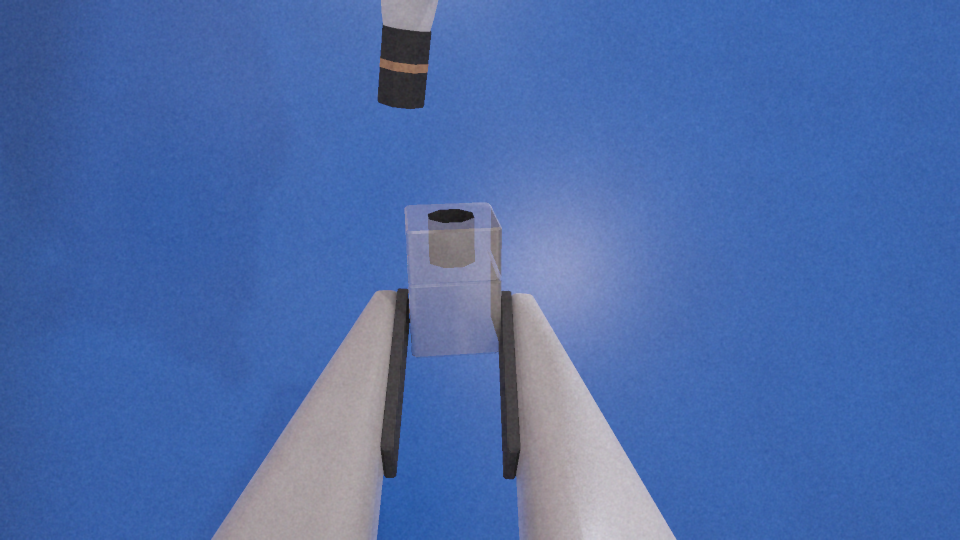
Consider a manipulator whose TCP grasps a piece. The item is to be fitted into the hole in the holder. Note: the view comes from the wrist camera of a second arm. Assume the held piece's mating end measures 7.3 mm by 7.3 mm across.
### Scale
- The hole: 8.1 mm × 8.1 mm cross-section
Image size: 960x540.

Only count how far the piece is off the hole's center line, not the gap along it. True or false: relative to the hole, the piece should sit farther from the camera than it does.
True
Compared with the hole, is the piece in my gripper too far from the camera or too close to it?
It's too close to the camera.
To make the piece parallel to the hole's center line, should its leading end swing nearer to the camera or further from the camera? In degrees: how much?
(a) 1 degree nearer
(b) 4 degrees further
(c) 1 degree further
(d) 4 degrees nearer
d
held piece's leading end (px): (400, 103)
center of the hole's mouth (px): (450, 215)
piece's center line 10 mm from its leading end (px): (406, 37)
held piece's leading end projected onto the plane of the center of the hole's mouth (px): (406, 224)
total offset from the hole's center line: 9 mm
